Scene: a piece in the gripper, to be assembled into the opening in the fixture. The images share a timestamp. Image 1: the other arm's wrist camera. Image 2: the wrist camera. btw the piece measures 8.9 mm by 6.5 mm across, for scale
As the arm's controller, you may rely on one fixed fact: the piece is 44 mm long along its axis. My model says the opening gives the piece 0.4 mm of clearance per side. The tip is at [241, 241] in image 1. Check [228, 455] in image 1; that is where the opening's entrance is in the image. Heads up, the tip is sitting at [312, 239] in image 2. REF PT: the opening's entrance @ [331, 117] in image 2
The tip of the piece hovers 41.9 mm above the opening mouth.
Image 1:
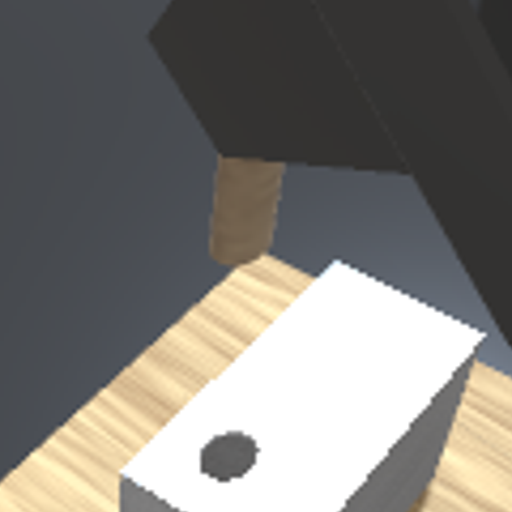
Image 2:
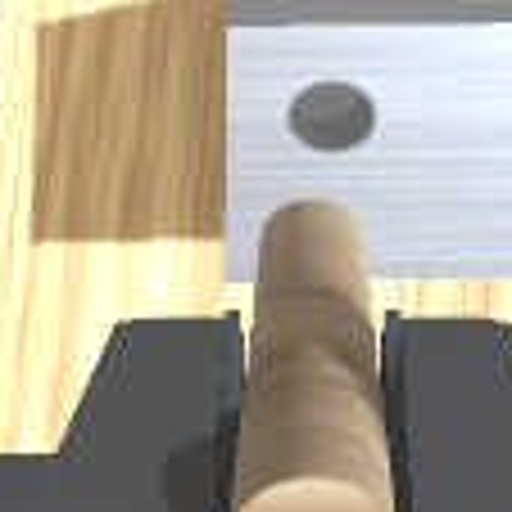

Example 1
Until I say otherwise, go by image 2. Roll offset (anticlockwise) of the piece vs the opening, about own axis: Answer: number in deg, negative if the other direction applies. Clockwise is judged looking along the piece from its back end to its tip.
0
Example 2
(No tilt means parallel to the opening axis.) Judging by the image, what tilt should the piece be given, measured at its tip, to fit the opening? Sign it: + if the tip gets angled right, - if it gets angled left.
-3°
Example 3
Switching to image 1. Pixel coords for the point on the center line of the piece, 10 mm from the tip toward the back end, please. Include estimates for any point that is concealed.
[249, 173]
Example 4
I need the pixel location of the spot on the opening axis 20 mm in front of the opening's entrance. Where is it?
[243, 355]
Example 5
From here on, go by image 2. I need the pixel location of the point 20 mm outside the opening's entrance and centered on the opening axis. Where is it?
[346, 166]
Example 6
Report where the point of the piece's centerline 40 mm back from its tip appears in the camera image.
[312, 502]
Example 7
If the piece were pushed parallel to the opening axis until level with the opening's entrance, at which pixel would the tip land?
[291, 116]
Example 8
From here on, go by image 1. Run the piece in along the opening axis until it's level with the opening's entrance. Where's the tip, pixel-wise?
[209, 474]
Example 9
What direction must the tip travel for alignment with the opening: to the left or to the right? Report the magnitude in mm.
Right, 2.3 mm
